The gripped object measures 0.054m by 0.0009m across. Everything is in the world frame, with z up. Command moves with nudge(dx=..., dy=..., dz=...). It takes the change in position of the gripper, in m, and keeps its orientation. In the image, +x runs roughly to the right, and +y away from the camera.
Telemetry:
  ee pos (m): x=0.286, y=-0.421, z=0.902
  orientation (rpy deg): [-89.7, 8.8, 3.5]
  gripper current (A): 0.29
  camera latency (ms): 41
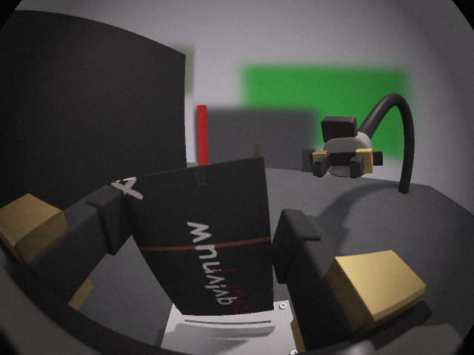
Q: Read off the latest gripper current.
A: 0.29 A

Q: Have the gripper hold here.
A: nudge(dx=0.000, dy=0.000, dz=0.000)
